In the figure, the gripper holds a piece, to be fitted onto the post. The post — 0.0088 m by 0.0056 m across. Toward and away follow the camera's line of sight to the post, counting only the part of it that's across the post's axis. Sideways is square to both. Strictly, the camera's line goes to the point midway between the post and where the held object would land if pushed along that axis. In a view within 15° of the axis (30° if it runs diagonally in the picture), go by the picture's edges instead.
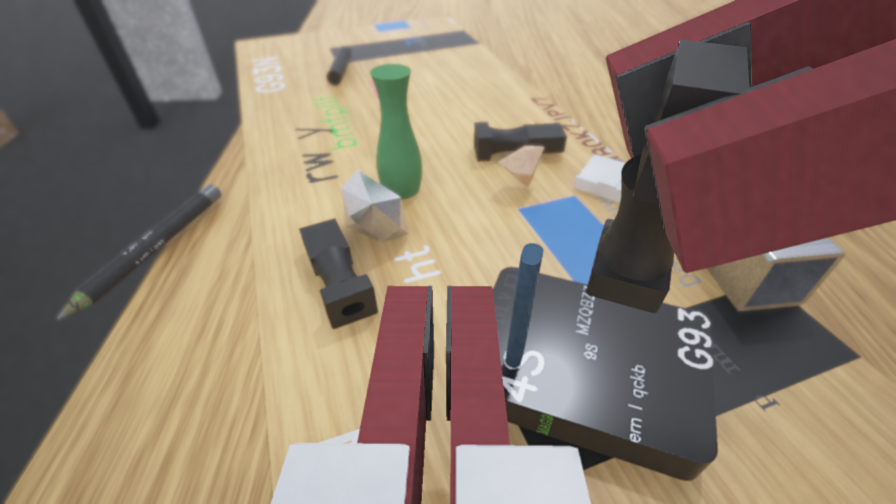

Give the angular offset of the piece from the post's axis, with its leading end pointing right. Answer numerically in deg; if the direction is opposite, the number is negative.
0
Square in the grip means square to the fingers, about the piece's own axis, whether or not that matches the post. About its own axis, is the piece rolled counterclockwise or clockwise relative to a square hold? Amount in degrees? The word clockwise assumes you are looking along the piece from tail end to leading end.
Clockwise, 20 degrees
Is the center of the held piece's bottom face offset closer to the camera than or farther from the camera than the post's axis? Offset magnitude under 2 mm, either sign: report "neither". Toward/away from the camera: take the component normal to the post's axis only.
neither
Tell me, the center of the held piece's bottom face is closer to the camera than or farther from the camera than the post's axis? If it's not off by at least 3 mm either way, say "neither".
neither
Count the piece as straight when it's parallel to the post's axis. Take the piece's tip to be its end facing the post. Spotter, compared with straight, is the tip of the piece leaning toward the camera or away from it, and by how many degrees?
Away from the camera, 4°
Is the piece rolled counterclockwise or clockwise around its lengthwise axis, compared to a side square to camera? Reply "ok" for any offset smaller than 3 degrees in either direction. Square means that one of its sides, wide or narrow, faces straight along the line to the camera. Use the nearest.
Counterclockwise
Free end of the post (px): (532, 253)
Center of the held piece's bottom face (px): (626, 275)
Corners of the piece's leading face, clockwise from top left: (598, 240), (664, 256), (657, 315), (584, 295)
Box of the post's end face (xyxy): [520, 243, 543, 264]
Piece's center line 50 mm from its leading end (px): (705, 79)
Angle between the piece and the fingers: 66 degrees
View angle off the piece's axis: 44 degrees
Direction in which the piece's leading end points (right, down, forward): [0.04, 0.67, 0.74]
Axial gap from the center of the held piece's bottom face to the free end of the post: 1.9 mm
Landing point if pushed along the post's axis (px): (624, 280)
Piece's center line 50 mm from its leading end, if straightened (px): (705, 71)
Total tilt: 4 degrees
